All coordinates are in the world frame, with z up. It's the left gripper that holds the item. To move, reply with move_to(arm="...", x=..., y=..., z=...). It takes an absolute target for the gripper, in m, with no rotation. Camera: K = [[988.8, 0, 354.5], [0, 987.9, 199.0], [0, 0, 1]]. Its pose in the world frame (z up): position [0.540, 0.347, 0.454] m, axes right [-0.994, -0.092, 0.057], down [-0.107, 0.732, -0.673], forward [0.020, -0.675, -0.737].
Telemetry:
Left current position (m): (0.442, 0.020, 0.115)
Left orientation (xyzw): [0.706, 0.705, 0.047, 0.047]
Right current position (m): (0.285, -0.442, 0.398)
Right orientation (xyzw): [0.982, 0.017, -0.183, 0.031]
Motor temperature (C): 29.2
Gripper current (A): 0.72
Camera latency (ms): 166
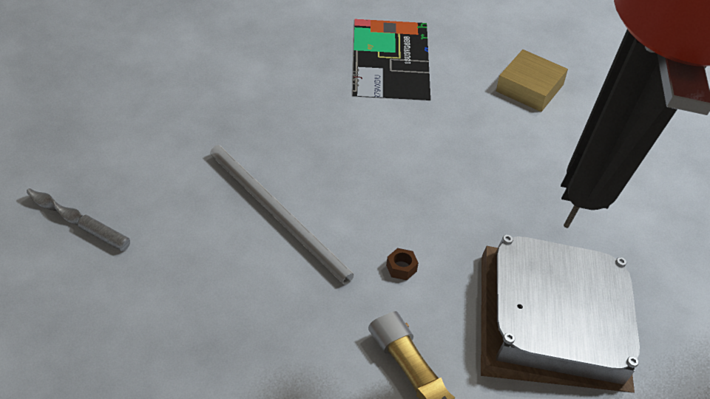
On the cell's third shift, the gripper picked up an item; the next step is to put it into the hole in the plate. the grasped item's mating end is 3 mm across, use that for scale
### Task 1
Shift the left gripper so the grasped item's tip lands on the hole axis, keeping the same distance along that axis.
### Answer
move_to(arm="left", x=0.443, y=0.020, z=0.115)

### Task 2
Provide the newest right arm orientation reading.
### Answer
[0.982, 0.017, -0.183, 0.031]
